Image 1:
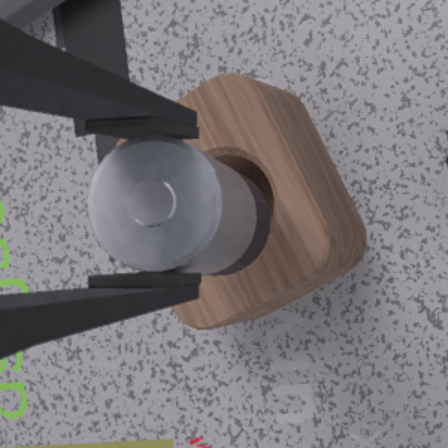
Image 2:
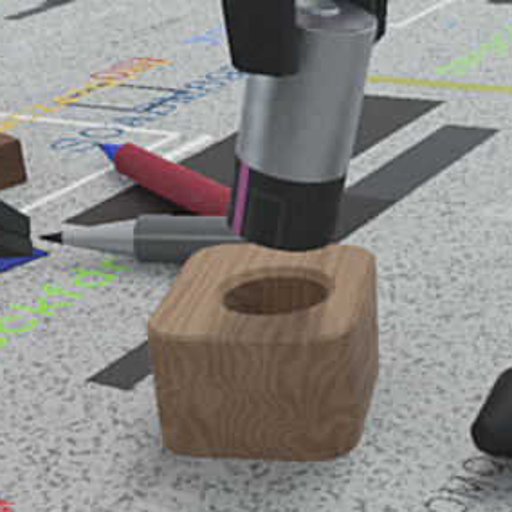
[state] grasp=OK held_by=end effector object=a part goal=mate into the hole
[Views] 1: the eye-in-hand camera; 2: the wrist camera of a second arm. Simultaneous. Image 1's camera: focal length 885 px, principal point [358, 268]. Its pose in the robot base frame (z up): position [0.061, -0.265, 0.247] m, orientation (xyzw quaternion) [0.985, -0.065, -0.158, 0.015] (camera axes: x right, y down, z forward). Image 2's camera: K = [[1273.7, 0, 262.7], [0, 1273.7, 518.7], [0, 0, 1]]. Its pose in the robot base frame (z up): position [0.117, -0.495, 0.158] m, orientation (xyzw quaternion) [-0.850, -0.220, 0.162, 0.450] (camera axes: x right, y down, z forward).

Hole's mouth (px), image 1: [225, 204]
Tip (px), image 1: [218, 222]
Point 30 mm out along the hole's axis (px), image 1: [167, 202]
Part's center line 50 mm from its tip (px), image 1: [153, 202]
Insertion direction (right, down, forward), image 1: [0.31, -0.05, 0.95]
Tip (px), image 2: [280, 227]
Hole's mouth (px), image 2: [274, 289]
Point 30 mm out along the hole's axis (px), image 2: [265, 171]
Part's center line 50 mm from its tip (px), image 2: [317, 10]
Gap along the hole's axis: 19 mm
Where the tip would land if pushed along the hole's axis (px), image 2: [286, 302]
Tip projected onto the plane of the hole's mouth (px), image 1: [251, 222]
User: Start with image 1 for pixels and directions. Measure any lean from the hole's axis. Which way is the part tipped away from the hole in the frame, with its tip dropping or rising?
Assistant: dropping
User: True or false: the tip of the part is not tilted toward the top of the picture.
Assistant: True
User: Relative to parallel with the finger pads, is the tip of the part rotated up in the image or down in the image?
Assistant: Down
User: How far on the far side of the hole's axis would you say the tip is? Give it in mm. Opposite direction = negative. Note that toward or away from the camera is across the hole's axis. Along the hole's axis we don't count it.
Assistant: -8
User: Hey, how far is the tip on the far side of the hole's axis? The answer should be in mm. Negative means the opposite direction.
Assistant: -8
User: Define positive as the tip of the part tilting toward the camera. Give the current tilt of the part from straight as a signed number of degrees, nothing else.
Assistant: -13
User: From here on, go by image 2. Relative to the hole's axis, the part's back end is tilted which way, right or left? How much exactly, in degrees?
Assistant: Right, 13 deg
